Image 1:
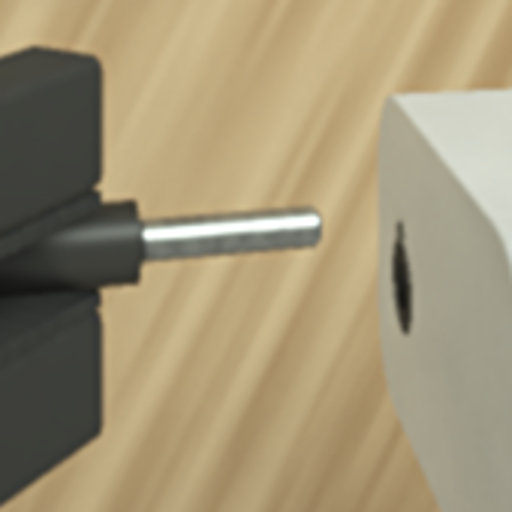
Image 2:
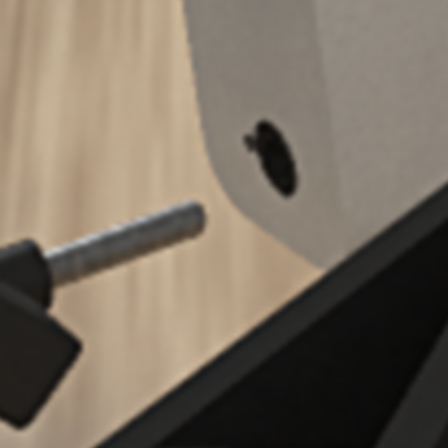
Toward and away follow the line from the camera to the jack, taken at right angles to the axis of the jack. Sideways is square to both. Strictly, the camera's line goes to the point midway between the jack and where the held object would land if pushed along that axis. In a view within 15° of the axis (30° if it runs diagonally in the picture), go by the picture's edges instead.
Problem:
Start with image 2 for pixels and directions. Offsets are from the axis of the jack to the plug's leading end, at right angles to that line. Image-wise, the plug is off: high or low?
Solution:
Low
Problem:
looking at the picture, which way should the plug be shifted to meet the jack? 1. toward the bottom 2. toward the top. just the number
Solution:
2
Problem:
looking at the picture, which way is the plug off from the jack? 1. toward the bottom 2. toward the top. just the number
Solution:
1
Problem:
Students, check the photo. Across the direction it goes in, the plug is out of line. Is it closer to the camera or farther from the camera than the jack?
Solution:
Farther
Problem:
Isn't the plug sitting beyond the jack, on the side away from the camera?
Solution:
Yes
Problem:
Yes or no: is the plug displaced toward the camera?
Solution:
No
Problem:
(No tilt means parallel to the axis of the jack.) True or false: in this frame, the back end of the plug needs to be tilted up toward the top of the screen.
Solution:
False
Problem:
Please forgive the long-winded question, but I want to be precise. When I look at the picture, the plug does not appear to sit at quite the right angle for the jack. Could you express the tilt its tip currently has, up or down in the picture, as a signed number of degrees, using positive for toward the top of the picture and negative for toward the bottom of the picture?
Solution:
-5.2°
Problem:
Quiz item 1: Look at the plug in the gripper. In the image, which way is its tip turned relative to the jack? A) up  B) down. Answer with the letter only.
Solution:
B
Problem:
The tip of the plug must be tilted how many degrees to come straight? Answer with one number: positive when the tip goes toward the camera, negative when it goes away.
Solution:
+2.6°
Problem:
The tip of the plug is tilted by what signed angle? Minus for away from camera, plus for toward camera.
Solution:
-2.6°
